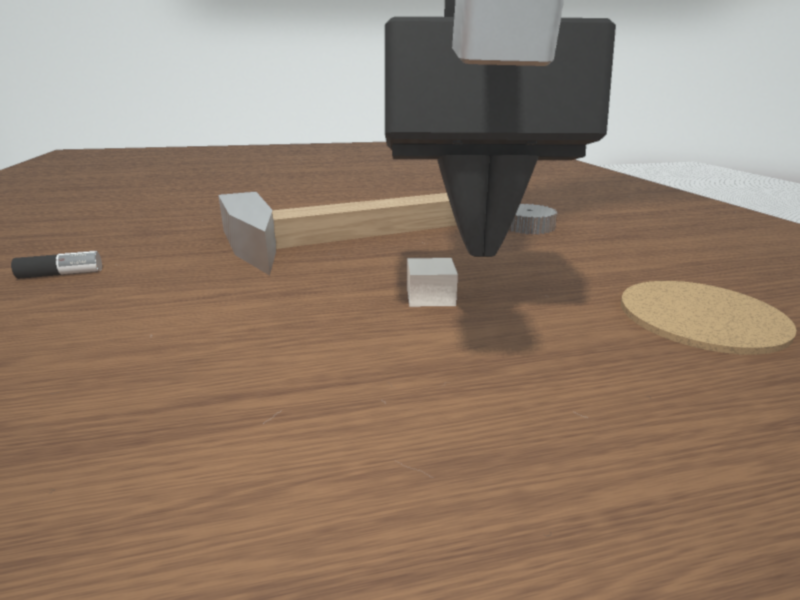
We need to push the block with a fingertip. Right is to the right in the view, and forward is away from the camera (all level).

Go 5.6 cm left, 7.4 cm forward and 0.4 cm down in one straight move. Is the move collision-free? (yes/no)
yes
